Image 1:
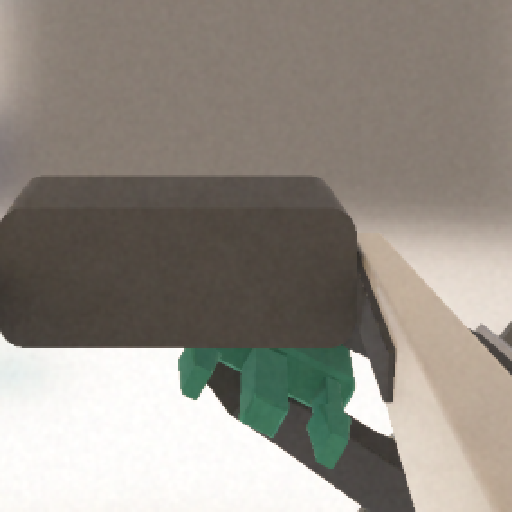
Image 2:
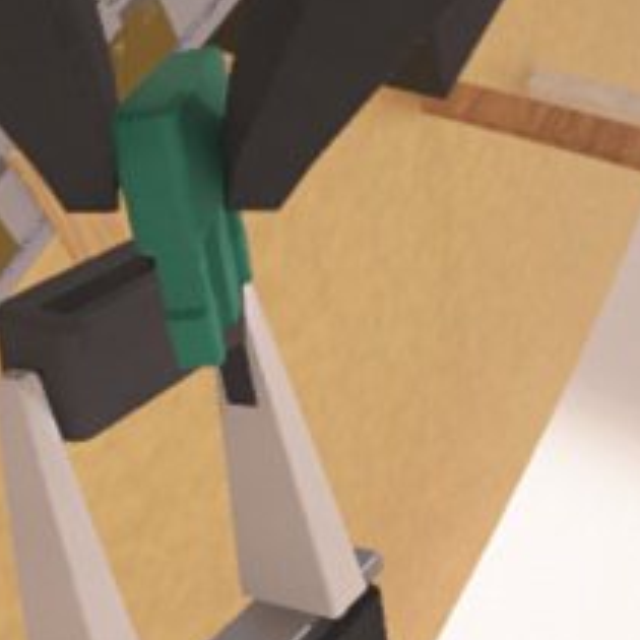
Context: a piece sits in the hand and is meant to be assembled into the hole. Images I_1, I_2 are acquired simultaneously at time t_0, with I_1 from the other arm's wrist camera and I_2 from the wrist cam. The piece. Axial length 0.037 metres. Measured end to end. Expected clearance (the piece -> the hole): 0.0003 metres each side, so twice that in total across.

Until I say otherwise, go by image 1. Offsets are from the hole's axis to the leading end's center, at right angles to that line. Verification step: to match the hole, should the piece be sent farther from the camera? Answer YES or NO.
NO

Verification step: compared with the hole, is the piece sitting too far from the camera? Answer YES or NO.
YES
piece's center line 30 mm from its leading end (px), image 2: (179, 127)

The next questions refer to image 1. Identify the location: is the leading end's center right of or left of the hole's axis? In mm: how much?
right, 5.8 mm

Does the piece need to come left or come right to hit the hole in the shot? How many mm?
Left, 5.8 mm
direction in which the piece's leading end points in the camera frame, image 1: [-0.09, 0.16, -0.98]
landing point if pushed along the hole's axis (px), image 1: (266, 427)
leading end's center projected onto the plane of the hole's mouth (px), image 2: (220, 340)

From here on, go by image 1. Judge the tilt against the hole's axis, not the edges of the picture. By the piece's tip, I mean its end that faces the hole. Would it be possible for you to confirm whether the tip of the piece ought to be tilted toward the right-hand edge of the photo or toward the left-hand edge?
It ought to be tilted toward the right-hand edge.

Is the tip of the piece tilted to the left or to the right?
The tip is tilted to the left.
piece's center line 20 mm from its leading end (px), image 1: (263, 357)

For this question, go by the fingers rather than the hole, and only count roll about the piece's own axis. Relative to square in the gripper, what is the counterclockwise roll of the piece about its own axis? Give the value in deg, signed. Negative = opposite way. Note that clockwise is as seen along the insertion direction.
-13
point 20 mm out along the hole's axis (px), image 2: (106, 168)
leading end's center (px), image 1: (264, 417)

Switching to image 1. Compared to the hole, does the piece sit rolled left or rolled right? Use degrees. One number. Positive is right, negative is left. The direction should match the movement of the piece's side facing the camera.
+26

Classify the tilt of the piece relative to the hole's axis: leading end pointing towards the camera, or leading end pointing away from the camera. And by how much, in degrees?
away, 5°
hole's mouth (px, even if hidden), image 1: (202, 248)
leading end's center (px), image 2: (219, 318)
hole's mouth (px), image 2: (116, 277)
